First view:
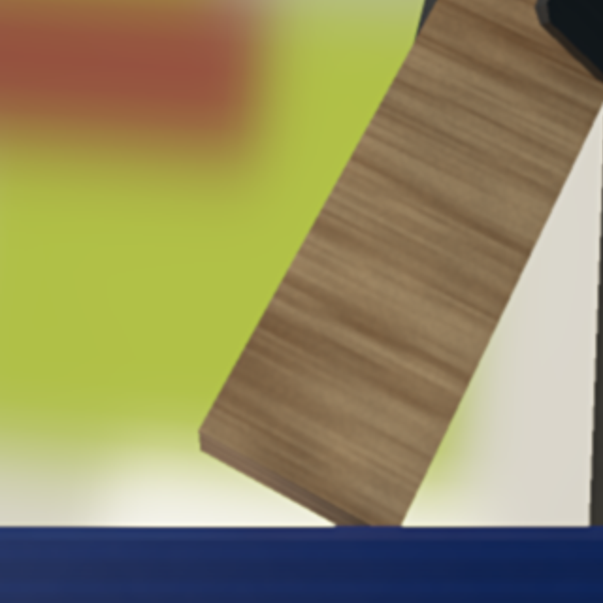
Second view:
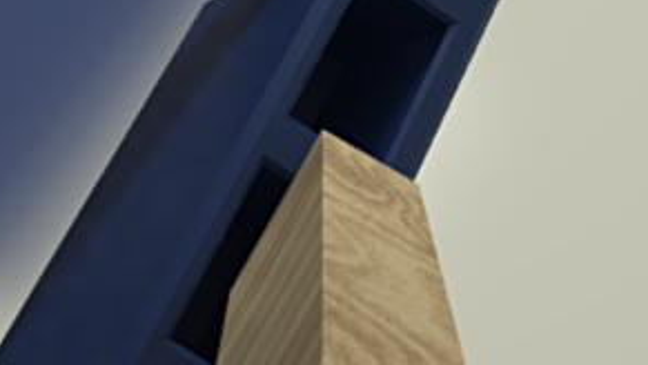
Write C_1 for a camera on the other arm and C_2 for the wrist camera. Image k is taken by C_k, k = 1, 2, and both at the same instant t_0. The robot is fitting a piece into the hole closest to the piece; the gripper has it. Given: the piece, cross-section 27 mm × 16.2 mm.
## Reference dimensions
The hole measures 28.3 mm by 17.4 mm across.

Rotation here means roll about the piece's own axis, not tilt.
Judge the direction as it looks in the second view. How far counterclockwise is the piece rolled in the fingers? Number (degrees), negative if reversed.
-30

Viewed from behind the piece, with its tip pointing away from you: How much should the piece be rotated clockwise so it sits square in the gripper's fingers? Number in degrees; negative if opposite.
-30
